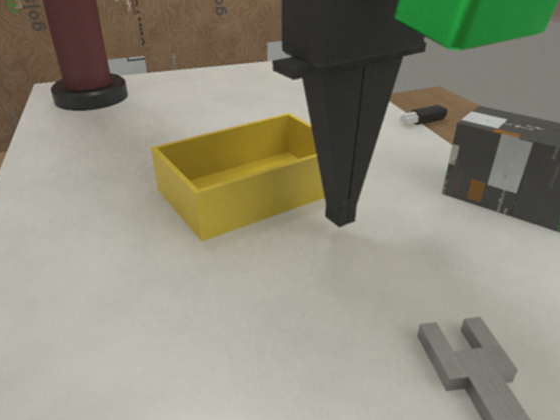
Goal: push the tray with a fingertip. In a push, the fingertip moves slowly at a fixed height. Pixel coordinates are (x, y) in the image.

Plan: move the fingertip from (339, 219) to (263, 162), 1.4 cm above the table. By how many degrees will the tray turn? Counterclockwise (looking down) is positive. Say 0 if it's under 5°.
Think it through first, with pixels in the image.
In the image, it goes mostly left.
The center of mass is at (251, 175).
The push's line passes above the center of mass.
Pushing left, above the center of mass, turns it counterclockwise.
Answer: 27
